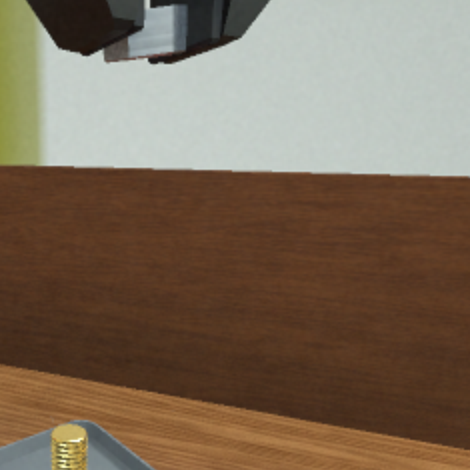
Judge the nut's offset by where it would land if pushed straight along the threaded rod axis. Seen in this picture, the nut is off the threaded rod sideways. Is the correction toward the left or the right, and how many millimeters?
Toward the left, 9.8 mm
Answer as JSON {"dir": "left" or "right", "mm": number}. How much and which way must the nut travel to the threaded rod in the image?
{"dir": "left", "mm": 9.8}
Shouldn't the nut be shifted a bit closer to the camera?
Yes
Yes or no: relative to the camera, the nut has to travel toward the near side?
Yes
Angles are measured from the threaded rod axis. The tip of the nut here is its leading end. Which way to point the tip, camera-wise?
Toward the camera.
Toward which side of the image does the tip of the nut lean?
Right
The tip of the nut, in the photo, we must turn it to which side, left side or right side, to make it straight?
left
